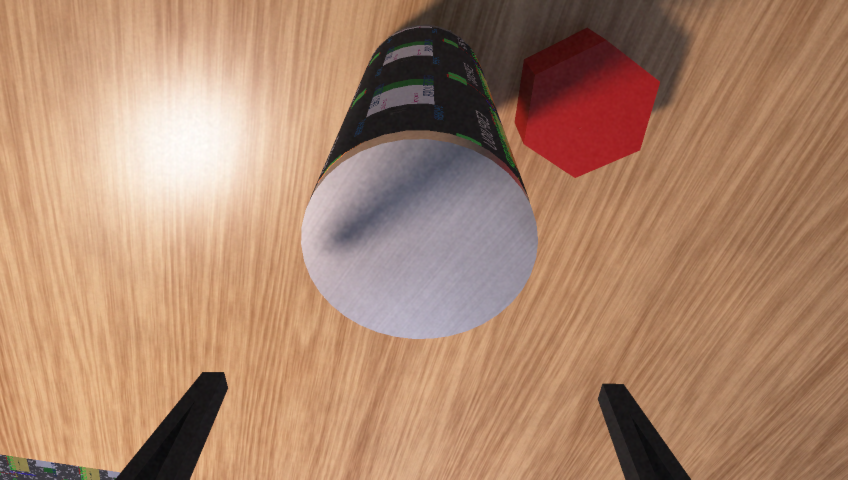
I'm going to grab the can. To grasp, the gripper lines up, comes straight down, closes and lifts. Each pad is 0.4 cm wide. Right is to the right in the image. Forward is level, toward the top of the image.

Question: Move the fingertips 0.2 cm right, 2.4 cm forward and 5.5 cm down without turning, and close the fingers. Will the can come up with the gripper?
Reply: Yes.
